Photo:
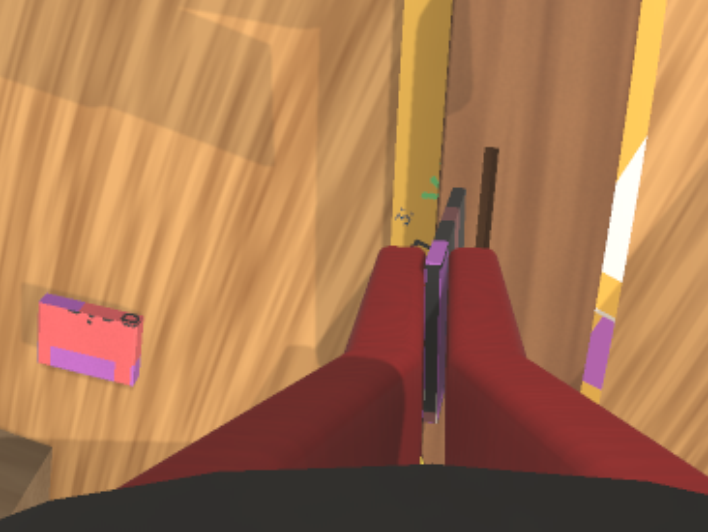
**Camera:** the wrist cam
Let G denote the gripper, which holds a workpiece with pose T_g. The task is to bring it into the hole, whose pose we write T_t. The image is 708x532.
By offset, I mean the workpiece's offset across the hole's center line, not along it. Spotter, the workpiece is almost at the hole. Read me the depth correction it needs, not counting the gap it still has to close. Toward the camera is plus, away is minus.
+3.1 mm
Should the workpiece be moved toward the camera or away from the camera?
toward the camera
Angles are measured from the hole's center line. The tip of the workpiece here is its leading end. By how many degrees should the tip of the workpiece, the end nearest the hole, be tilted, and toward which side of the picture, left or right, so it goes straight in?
7° to the left
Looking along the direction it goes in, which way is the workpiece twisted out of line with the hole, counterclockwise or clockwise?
It's twisted 3° counterclockwise out of line.
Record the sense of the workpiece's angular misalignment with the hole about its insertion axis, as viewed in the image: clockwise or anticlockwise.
anticlockwise
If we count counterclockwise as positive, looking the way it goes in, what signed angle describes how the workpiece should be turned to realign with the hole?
-3°
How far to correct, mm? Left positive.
-5.4 mm
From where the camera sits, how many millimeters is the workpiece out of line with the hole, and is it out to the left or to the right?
5.4 mm, to the left
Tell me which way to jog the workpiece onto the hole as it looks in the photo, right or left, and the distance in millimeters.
Right, 5.4 millimeters
